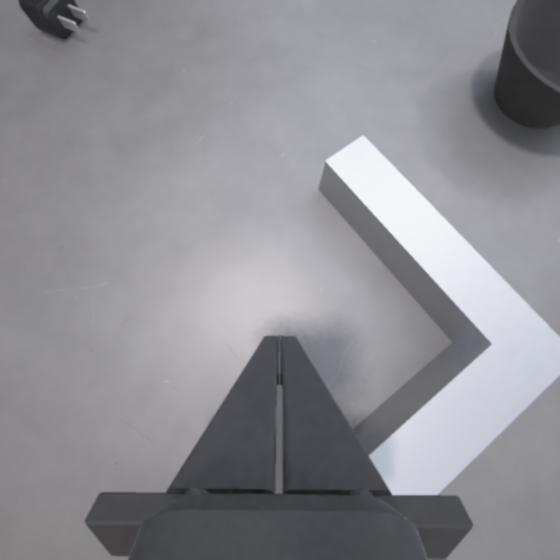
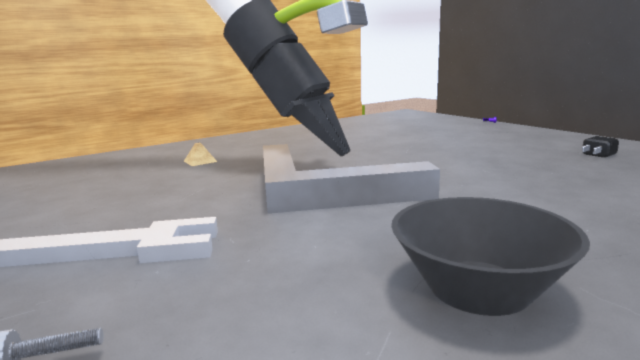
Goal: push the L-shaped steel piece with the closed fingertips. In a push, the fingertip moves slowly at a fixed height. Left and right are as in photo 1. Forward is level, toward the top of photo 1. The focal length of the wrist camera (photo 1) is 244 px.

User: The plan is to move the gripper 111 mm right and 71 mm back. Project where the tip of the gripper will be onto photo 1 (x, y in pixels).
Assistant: (527, 503)

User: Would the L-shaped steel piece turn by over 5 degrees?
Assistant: Yes
